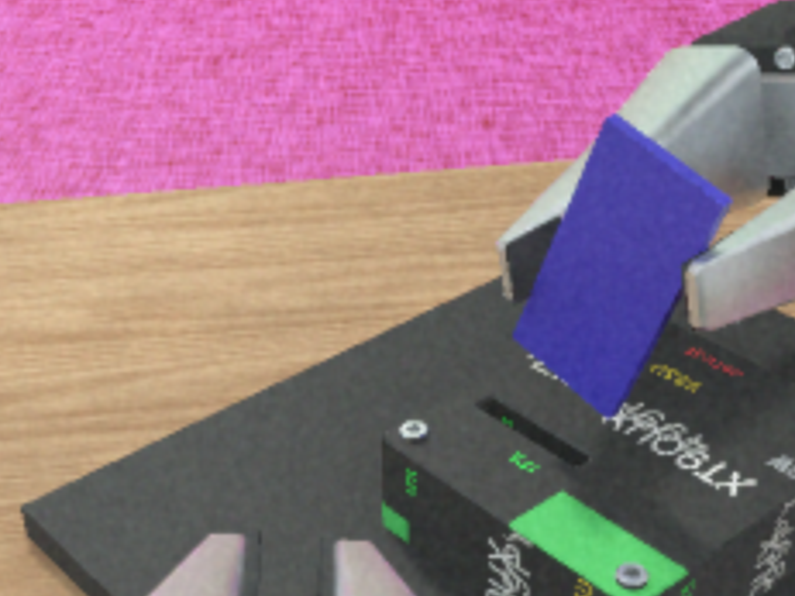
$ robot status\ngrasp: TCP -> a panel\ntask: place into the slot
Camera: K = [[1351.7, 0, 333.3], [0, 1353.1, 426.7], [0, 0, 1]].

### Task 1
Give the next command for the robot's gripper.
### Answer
Tilt the panel's back end 15° left and 11° away from the camera, pivoting on its bottom. Roll it 4° clockwise, as seen from its back end. Shift the panel 5.3 mm left and 3.4 mm away from the camera. Then push it straight in.
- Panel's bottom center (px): [563, 375]
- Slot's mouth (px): [533, 429]
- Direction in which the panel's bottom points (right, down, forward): [-0.19, 0.64, 0.75]
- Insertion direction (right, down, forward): [0.03, 0.80, 0.59]
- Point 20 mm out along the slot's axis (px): [539, 350]
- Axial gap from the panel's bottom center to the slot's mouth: 16.5 mm
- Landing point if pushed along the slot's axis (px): [558, 441]
